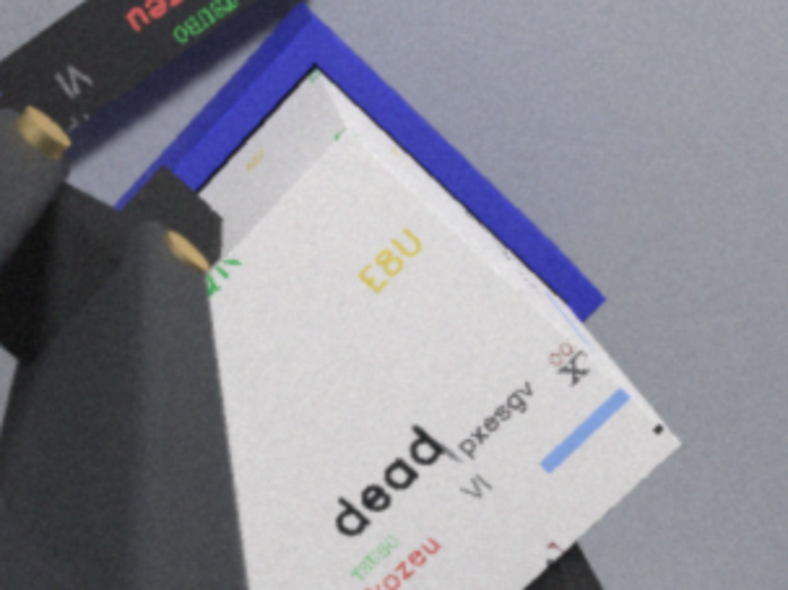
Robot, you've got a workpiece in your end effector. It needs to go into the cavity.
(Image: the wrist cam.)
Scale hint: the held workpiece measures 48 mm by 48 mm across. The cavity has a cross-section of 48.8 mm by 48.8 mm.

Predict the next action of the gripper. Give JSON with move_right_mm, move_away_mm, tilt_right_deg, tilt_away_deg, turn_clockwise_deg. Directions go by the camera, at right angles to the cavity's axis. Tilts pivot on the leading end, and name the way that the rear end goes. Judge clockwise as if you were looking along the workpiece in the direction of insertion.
{"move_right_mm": 0.0, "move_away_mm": 0.1, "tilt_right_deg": 0, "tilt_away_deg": 0, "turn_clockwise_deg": 0}
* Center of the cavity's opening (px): [320, 311]
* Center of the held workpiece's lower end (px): [321, 316]
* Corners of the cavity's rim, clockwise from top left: [314, 62], [567, 302], [325, 536], [73, 321]
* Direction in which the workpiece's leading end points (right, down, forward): [-0.01, -0.29, 0.96]
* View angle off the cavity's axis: 17°
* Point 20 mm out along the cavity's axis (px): [330, 357]
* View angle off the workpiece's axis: 17°
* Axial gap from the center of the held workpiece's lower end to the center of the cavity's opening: 2.7 mm
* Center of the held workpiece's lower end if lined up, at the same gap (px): [321, 317]
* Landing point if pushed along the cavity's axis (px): [320, 311]
